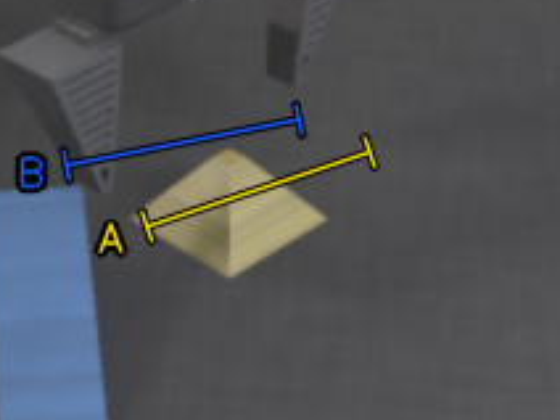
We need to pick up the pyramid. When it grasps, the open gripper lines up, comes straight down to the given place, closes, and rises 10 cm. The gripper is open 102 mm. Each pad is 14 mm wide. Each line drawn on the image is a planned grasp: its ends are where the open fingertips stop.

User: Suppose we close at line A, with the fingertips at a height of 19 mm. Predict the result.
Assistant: It slips out of the fingers as they lift.
